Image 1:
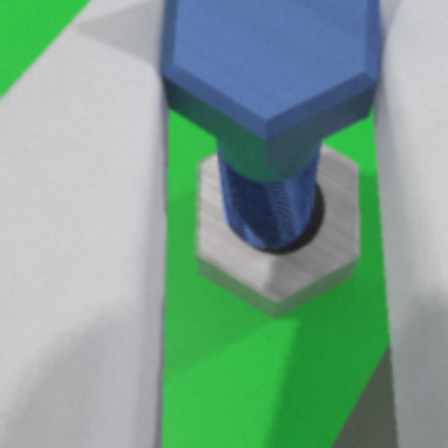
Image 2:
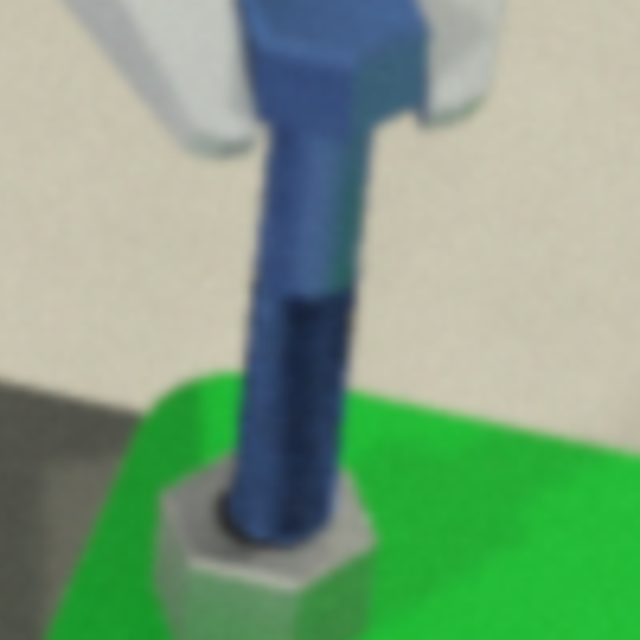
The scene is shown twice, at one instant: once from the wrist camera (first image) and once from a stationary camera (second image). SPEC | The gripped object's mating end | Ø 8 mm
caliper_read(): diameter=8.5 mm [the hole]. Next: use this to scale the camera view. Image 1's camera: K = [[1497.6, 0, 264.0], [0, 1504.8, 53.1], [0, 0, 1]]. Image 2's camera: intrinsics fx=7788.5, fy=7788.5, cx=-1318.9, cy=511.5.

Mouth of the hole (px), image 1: [277, 207]
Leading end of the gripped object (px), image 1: [267, 206]
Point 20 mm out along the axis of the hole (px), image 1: [280, 149]
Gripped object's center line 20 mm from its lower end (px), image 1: [268, 147]
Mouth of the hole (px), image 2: [269, 513]
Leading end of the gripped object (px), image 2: [281, 511]
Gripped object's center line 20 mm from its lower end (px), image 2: [302, 310]
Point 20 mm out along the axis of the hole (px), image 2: [289, 313]
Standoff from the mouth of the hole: 0 mm
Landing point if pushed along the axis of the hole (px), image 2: [281, 512]
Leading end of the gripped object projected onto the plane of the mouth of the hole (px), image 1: [267, 206]
